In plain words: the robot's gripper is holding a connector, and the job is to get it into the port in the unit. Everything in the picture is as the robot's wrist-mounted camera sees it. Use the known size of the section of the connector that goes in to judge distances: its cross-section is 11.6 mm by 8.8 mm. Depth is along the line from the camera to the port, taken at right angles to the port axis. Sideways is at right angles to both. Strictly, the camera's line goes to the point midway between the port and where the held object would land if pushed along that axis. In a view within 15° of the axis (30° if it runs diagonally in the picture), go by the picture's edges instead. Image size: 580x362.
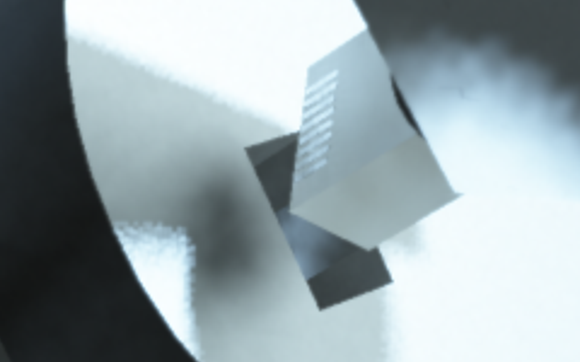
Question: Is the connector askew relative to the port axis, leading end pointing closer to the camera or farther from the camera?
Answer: closer

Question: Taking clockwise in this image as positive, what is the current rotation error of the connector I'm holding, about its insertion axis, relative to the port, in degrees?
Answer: +39°

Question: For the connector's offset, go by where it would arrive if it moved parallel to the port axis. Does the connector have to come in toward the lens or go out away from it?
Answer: out

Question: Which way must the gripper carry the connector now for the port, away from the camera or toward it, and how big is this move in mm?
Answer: Away from the camera, 2 mm.

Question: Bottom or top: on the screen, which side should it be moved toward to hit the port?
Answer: bottom

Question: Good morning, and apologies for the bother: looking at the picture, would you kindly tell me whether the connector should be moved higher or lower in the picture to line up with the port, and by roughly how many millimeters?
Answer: Lower, by 3 mm
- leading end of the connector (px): [335, 159]
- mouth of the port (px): [320, 216]
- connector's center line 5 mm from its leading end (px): [382, 130]
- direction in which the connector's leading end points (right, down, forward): [-0.68, 0.37, 0.64]
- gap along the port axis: 7 mm
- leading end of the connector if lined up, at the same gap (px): [376, 181]
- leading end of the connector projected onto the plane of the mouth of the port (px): [279, 194]
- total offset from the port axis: 3 mm
